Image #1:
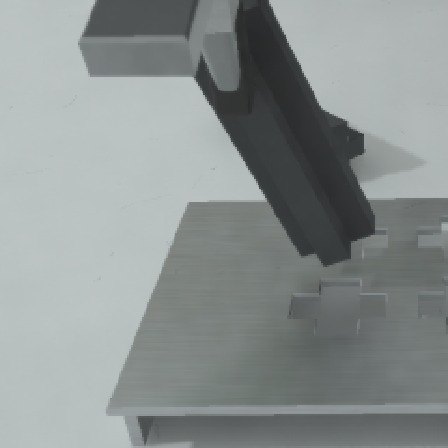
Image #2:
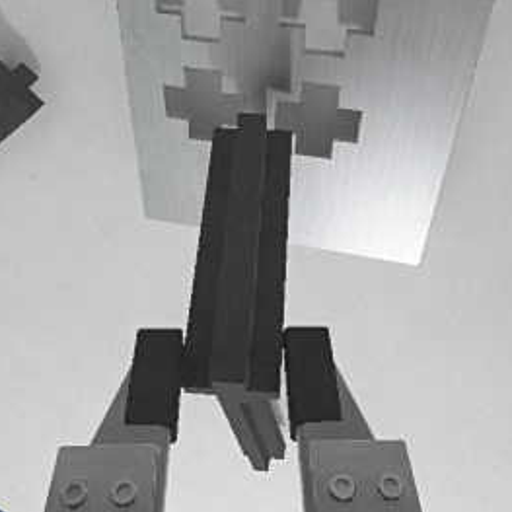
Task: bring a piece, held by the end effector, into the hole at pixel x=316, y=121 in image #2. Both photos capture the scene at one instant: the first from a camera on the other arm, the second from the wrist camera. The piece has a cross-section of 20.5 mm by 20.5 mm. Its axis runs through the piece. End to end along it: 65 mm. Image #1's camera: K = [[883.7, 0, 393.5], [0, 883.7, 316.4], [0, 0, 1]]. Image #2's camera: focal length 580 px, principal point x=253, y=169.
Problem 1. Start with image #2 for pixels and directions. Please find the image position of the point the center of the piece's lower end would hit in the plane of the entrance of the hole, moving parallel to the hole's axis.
x=261, y=114

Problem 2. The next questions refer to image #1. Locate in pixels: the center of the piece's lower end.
x=338, y=237

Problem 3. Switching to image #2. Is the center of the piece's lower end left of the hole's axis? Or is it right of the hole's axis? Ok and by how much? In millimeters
15 mm left

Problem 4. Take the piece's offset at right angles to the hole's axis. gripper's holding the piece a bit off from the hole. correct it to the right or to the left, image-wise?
to the right

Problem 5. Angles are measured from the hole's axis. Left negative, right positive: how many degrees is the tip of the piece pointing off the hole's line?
-12°

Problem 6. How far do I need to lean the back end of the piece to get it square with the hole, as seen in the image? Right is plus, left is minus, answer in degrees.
-12°

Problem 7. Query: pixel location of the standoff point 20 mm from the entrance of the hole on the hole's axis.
x=305, y=165

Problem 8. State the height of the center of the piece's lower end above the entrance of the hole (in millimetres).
10

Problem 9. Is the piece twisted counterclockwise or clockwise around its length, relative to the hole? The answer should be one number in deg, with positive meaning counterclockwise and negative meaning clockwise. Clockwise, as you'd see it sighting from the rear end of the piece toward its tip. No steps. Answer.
0

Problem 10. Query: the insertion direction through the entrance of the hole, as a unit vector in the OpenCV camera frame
[0.22, -0.60, 0.77]

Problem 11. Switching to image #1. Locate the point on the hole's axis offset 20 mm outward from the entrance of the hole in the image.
x=333, y=237

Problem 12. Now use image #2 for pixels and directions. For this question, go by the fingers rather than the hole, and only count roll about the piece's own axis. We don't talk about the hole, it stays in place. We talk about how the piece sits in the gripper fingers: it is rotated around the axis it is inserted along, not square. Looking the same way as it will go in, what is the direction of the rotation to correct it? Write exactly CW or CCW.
CW

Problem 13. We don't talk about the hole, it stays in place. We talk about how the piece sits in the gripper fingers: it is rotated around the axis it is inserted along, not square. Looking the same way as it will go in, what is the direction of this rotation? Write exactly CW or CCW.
CCW

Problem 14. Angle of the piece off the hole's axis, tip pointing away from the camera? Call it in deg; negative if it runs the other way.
-18

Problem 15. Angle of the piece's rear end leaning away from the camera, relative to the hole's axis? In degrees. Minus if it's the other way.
+18

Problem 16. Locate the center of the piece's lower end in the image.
x=253, y=135

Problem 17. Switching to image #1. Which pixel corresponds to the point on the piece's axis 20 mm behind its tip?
x=306, y=178

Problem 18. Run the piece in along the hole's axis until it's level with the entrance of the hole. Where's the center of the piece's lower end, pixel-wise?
x=341, y=271

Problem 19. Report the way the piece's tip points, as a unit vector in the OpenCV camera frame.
[0.35, 0.66, 0.66]

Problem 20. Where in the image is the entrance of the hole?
x=338, y=305

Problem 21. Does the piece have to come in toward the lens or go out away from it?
in

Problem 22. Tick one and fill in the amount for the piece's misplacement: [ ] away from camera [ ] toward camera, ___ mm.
Away from camera, 15 mm
